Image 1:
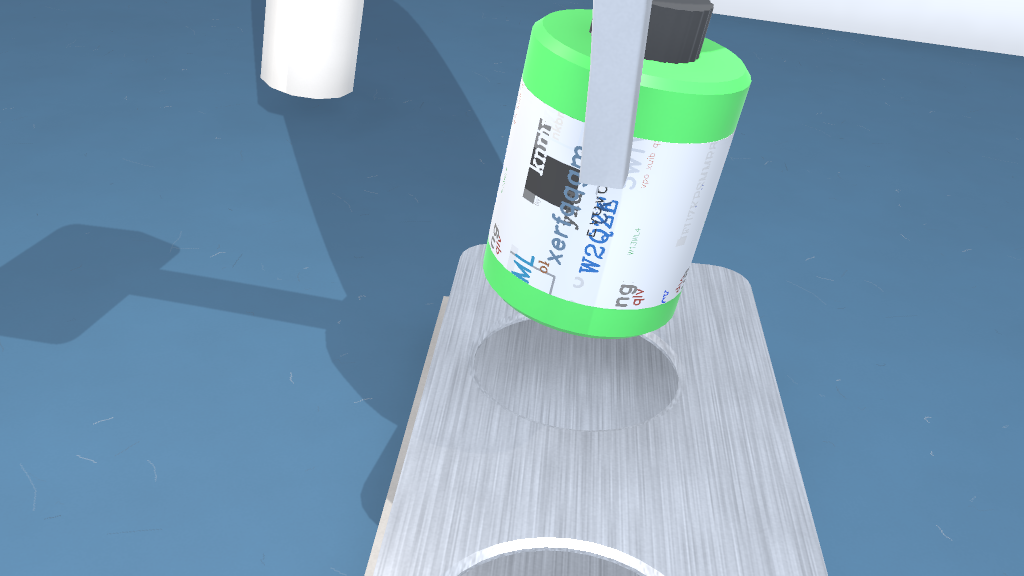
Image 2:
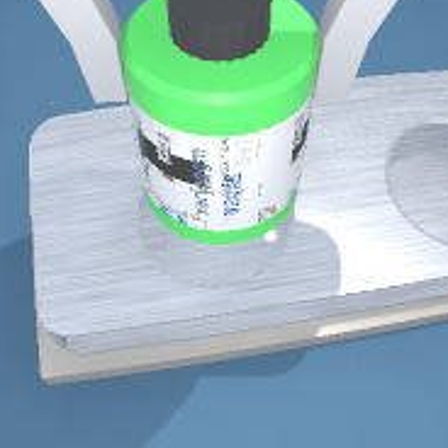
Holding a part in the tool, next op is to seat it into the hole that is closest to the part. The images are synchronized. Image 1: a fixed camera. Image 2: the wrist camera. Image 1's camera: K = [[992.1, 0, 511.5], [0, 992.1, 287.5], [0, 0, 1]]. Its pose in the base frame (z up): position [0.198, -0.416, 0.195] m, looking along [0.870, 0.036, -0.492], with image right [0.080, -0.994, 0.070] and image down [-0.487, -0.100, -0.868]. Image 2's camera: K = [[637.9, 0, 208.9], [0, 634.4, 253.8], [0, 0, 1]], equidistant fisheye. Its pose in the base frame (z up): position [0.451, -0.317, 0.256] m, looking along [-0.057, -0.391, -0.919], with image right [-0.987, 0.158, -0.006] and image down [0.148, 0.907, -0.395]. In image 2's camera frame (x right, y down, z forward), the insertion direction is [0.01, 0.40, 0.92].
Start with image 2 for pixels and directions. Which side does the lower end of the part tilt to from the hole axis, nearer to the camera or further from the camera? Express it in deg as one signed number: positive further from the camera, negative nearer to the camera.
-7
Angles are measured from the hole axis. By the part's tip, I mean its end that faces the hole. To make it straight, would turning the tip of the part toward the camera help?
No
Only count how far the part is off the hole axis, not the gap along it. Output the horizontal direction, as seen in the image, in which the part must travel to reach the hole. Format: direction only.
left
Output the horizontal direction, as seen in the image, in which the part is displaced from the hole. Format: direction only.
right
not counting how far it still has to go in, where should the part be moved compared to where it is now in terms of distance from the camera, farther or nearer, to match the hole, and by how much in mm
farther, 2 mm
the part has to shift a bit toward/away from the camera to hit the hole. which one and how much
away, 2 mm
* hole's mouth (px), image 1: (576, 364)
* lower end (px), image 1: (578, 286)
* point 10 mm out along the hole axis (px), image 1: (580, 334)
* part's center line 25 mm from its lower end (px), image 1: (600, 204)
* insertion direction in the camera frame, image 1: [-0.07, 0.87, 0.49]
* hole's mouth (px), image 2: (213, 212)
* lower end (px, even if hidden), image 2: (221, 182)
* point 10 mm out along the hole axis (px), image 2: (213, 200)
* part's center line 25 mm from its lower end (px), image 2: (220, 134)
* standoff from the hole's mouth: 26 mm
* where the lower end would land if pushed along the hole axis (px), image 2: (220, 216)
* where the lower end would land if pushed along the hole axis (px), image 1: (568, 367)
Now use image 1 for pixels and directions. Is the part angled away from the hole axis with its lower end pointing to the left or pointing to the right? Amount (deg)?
7° left
